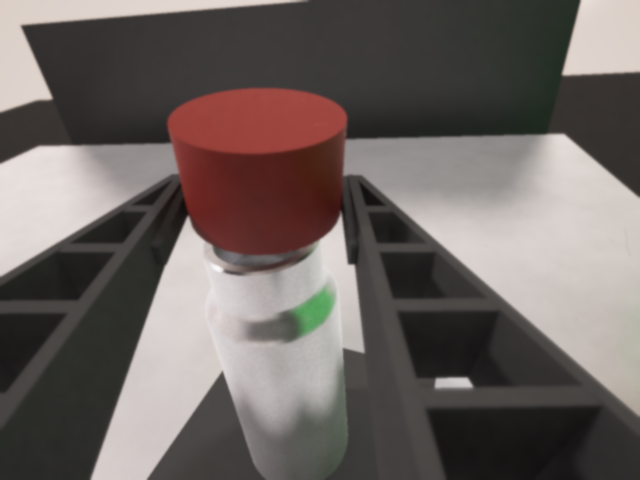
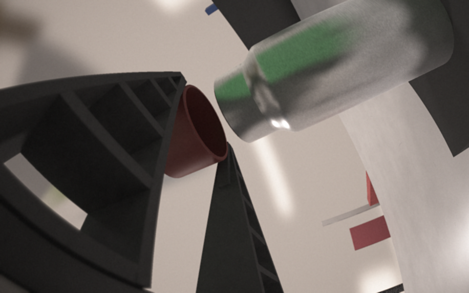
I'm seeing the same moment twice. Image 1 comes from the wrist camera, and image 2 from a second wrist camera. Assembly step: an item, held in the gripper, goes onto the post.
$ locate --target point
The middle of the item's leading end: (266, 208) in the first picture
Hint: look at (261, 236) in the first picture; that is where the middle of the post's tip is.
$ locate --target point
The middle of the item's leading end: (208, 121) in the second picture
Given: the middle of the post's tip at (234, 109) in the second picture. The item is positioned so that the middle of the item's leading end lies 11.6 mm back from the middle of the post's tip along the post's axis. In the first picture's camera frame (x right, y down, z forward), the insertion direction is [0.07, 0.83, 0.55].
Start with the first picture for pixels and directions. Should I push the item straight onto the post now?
No. Tilt the item's back end 4° to the left and 6° away from the viewer, pivoting on its leading end. Move the item 2.7 mm to the left and 5.5 mm away from the viewer. Then slide it straight on.
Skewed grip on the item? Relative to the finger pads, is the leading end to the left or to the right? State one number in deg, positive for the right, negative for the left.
0
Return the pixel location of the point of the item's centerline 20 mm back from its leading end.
(260, 132)
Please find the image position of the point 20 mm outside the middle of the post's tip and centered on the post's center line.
(249, 170)
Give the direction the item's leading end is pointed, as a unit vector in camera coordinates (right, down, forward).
[-0.02, 0.79, 0.62]
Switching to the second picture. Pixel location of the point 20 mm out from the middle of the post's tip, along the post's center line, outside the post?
(200, 128)
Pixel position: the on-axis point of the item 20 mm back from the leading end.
(173, 138)
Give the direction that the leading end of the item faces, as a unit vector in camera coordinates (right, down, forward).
[0.88, -0.38, -0.27]
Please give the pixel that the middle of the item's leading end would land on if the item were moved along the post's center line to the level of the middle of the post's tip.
(229, 109)
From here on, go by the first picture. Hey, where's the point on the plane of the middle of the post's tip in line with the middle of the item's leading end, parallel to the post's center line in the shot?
(273, 245)
